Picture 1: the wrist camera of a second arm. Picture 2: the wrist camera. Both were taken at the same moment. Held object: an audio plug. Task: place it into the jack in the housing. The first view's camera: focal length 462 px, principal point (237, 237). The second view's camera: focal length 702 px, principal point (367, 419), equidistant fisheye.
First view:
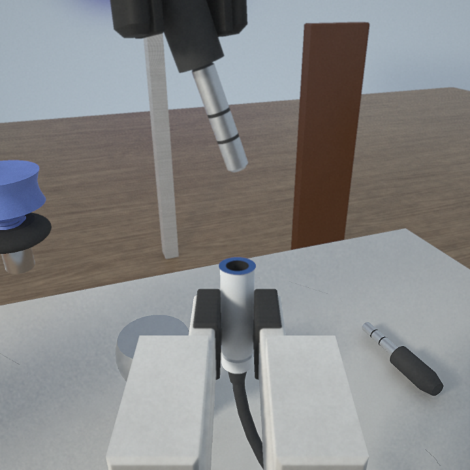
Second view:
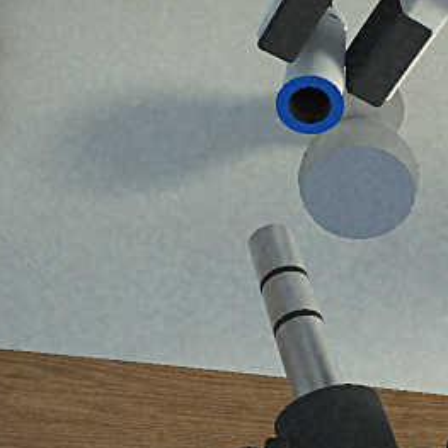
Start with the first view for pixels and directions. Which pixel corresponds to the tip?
(238, 168)

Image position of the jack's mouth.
(237, 265)

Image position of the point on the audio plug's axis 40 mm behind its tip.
(187, 23)

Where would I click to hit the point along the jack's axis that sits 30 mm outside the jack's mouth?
(237, 167)

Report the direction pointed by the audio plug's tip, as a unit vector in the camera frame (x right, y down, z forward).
[0.32, 0.84, 0.44]

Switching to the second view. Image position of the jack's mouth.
(309, 105)

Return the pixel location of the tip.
(269, 236)

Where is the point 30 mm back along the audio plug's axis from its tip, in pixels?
(327, 416)

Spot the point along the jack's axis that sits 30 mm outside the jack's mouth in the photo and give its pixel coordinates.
(295, 210)

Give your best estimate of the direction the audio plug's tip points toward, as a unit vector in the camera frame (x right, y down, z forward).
[-0.30, -0.83, 0.47]

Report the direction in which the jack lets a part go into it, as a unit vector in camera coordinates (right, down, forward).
[0.00, -0.80, 0.60]

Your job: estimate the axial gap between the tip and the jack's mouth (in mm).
27.7 mm

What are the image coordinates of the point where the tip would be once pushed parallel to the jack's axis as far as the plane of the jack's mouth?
(286, 137)

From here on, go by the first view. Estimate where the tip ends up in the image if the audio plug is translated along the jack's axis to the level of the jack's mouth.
(238, 254)

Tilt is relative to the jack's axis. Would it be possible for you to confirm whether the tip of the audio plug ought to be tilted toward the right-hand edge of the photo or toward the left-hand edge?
It ought to be tilted toward the left-hand edge.

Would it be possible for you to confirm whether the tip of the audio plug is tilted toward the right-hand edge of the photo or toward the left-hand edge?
It is tilted toward the right-hand edge.

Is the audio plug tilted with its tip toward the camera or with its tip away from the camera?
It's tilted 3° with its tip away from the camera.

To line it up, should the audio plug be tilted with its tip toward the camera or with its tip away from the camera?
Tilt it 3° with its tip toward the camera.

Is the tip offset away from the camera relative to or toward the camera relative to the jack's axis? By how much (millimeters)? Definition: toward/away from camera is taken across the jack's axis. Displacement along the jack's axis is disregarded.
away, 7.4 mm

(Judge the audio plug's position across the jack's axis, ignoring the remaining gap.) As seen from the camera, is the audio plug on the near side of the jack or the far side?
far
